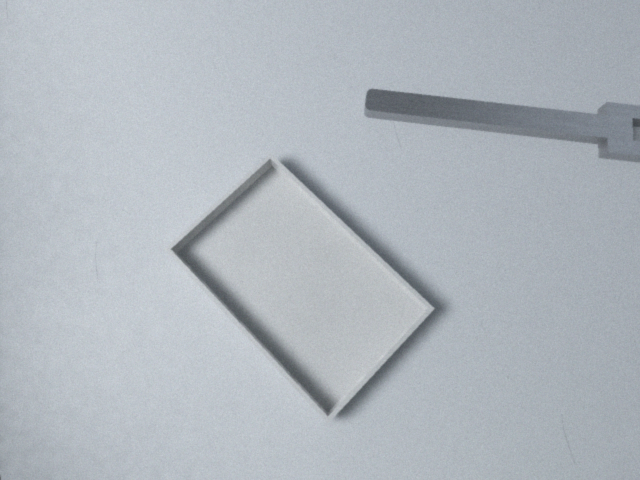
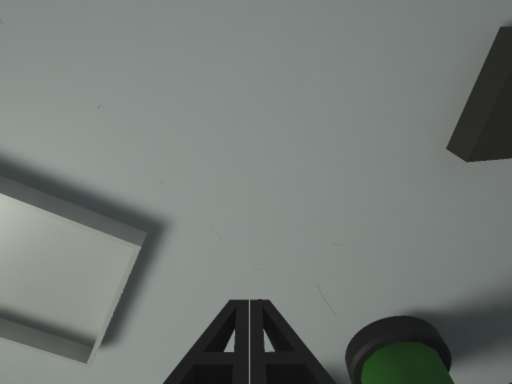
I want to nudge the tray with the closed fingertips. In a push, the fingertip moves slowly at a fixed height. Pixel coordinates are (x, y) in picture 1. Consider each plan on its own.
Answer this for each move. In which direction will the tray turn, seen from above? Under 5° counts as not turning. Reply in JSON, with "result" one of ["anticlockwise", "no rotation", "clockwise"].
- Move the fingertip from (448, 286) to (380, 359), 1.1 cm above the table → {"result": "clockwise"}
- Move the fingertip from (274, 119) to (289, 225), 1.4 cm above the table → {"result": "anticlockwise"}
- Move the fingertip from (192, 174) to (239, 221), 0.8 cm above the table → {"result": "no rotation"}
